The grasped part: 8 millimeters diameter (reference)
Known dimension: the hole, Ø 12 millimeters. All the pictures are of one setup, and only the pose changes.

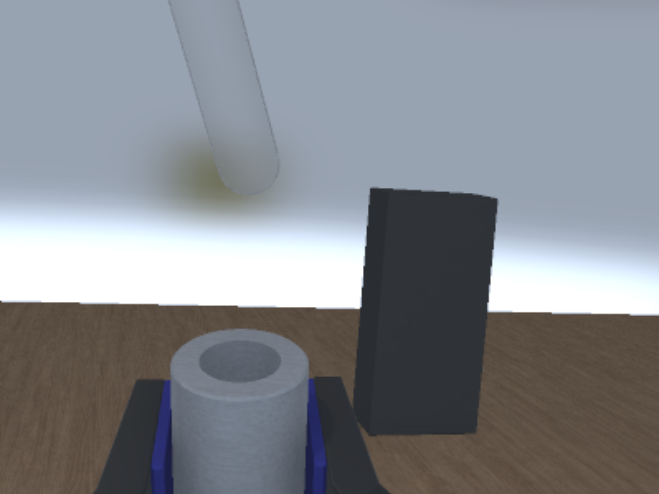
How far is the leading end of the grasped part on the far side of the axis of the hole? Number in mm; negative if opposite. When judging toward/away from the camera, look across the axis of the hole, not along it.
-4.6

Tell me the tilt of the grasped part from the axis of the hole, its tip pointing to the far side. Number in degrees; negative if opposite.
4
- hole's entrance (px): (240, 360)
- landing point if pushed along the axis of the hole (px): (254, 377)
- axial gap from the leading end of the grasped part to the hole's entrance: 27.4 mm

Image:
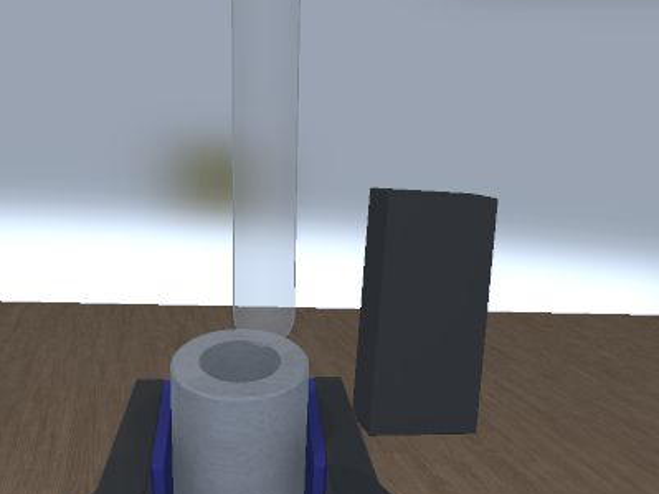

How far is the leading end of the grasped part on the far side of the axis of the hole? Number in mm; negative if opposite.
-8.9

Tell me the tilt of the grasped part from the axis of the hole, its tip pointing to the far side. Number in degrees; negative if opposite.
-2
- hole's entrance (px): (240, 360)
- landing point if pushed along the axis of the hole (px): (263, 394)
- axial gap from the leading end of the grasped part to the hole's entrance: 7.9 mm

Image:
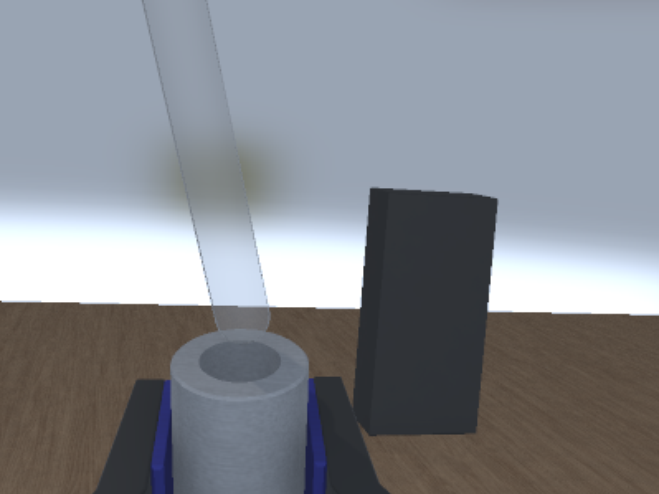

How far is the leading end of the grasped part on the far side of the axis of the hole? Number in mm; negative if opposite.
1.9

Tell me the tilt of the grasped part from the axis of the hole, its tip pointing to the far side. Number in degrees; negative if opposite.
2
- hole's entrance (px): (240, 360)
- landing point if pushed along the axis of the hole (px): (247, 353)
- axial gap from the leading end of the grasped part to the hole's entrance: 2.4 mm
